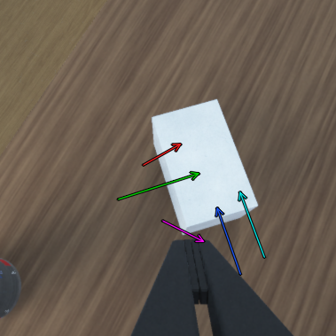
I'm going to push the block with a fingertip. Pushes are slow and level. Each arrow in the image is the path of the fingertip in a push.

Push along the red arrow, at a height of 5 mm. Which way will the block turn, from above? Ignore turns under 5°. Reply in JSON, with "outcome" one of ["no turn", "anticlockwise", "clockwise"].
{"outcome": "clockwise"}
